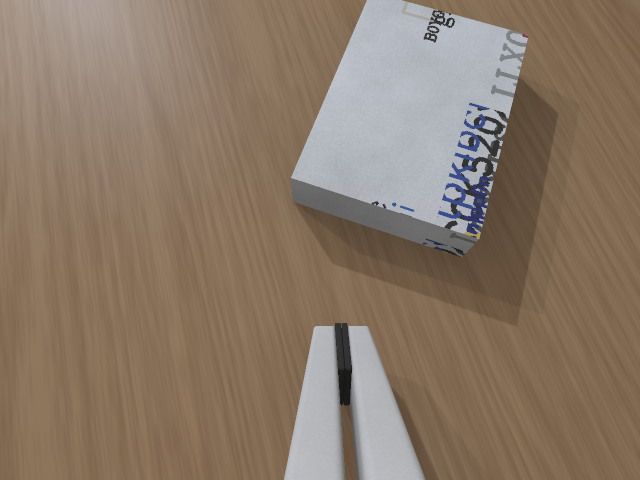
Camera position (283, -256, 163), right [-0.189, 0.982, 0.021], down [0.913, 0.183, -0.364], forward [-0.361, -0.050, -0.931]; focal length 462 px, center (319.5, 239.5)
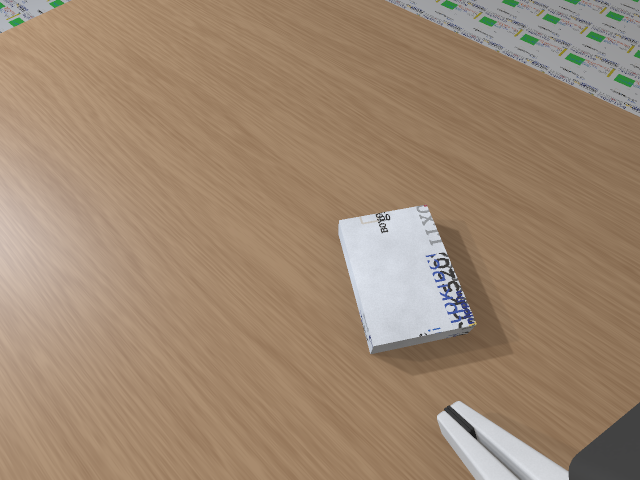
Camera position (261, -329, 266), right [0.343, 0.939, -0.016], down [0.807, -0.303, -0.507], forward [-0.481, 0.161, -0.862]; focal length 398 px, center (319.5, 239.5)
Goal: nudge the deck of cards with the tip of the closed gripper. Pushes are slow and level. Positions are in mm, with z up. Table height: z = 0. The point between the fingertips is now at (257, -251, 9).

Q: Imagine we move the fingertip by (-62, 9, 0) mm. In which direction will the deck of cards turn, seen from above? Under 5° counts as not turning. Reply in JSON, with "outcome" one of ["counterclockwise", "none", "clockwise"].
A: {"outcome": "none"}
